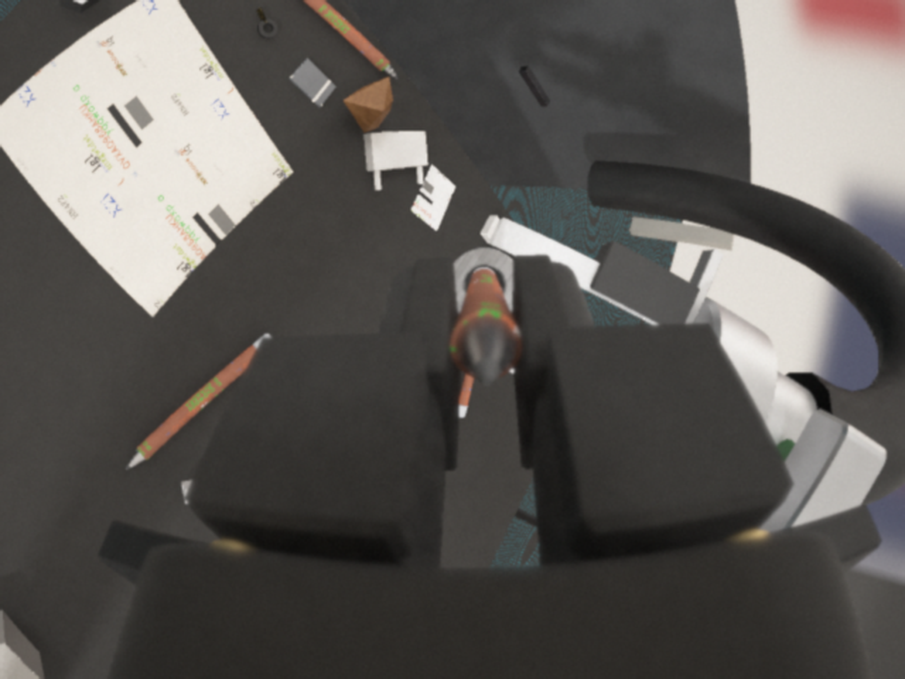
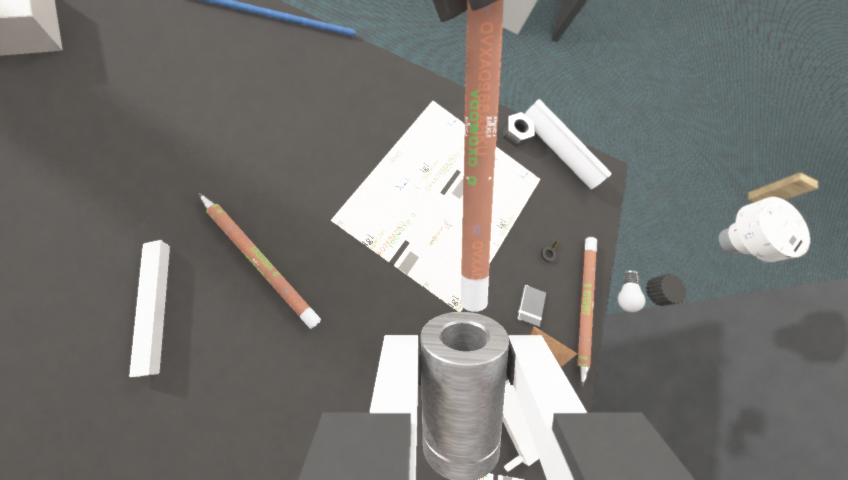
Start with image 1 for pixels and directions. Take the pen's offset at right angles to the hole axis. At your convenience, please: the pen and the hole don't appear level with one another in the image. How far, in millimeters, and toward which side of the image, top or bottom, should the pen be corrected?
Toward the bottom, 3.7 mm
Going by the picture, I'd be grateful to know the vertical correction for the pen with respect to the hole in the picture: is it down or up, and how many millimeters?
Down, 3.7 mm
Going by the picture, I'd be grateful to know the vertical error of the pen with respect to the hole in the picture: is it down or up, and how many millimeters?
Up, 3.7 mm
